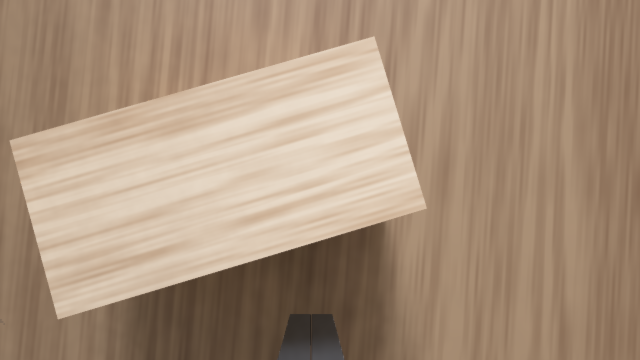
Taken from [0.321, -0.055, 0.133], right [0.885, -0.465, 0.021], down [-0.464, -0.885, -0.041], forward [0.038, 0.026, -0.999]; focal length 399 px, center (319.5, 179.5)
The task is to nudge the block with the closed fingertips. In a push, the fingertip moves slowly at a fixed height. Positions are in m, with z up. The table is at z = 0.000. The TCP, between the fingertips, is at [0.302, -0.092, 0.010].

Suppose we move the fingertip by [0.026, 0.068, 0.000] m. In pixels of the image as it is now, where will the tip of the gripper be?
[283, 97]

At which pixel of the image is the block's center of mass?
[240, 179]

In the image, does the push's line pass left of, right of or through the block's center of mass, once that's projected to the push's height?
Right of it

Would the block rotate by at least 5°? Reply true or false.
true
